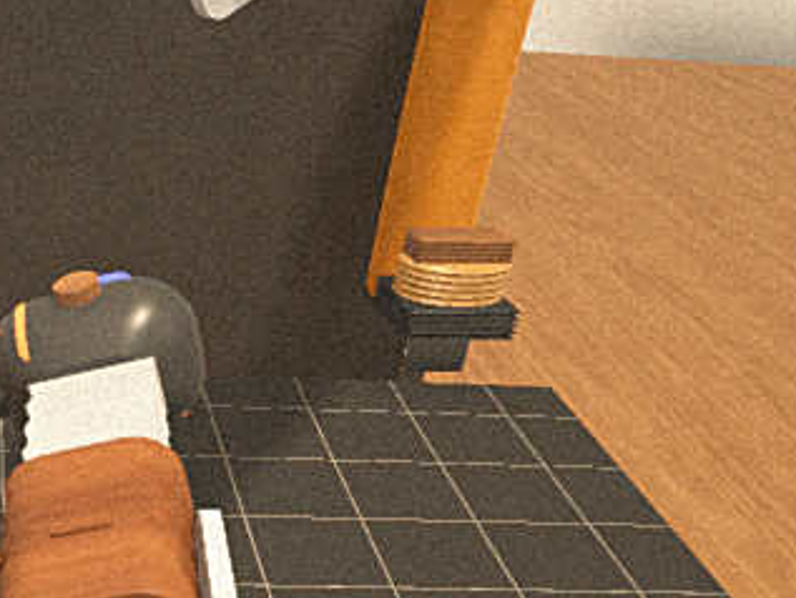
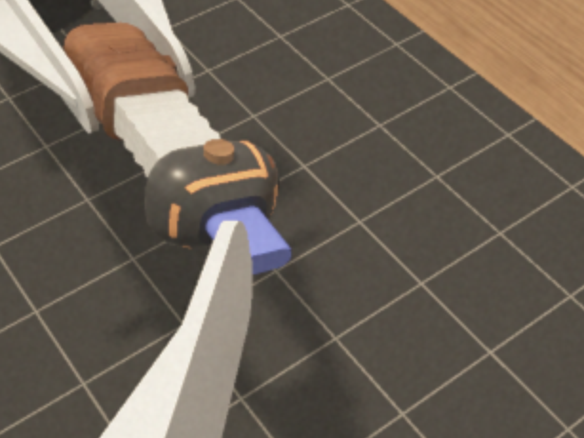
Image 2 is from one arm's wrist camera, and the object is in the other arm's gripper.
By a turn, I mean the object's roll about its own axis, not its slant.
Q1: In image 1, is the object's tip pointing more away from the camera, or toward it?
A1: Away
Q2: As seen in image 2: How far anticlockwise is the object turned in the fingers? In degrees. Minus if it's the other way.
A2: -14.2
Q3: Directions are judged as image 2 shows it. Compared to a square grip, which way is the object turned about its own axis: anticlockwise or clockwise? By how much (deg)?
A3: 14.2° clockwise
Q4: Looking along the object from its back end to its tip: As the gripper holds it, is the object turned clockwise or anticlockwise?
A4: Anticlockwise
